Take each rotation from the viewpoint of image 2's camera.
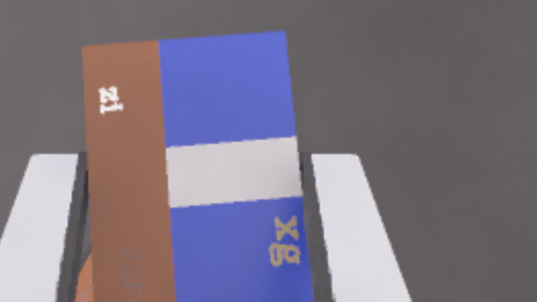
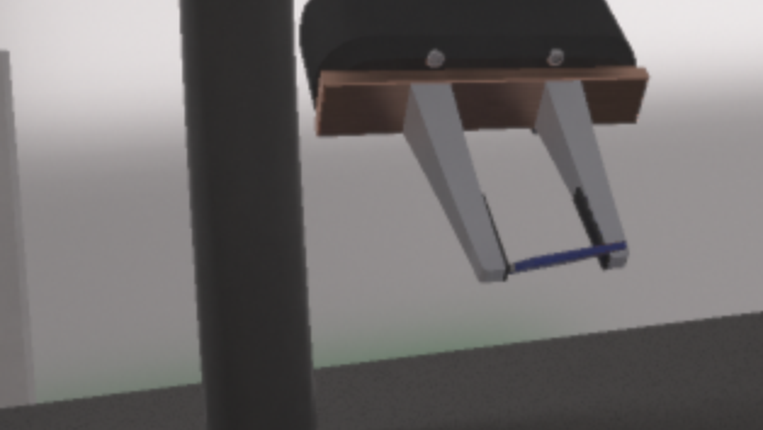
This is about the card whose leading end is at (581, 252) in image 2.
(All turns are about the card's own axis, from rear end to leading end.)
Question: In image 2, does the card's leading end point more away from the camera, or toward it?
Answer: Toward
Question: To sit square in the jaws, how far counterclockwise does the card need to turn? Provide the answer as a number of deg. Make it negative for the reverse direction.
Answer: -4
